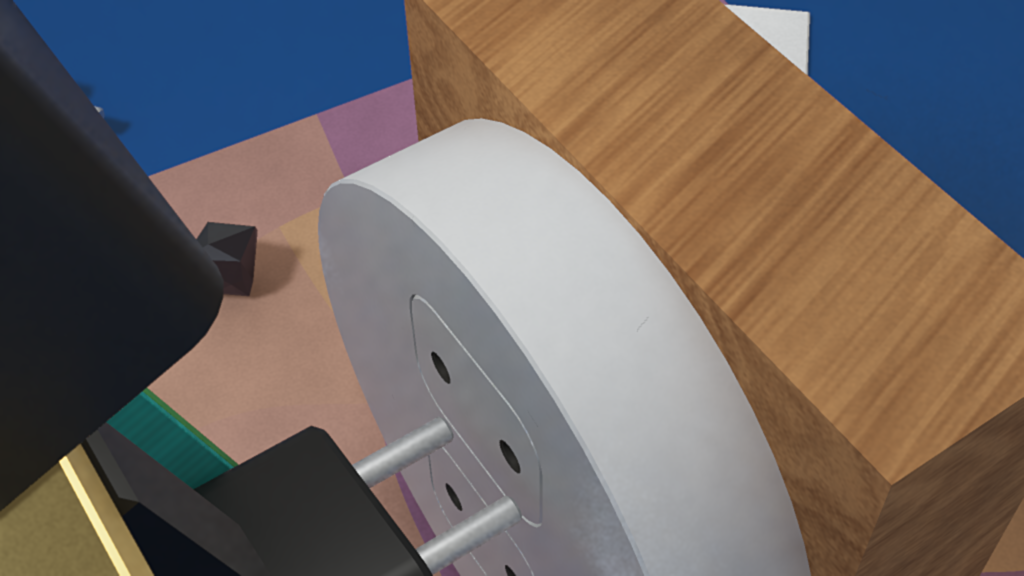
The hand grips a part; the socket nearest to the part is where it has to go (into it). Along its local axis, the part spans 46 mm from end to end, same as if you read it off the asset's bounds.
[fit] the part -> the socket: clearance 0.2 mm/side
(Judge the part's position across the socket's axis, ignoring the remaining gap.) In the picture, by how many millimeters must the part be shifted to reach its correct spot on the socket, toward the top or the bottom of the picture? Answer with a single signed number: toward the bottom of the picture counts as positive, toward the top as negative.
-8 mm
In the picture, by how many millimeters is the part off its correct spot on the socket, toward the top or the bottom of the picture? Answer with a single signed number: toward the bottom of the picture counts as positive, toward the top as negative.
+8 mm
